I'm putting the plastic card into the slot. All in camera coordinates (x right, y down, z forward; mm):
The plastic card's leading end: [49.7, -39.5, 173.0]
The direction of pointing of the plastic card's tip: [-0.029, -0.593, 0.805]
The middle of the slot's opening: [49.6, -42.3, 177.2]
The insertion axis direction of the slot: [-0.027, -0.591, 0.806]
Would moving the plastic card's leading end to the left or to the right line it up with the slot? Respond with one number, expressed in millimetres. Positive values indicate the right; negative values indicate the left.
0.0

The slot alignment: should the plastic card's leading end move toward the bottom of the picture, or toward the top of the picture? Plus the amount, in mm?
0.2 mm down

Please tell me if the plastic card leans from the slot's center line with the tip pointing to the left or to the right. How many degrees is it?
0°

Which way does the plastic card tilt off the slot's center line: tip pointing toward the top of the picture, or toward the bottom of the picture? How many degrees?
0°
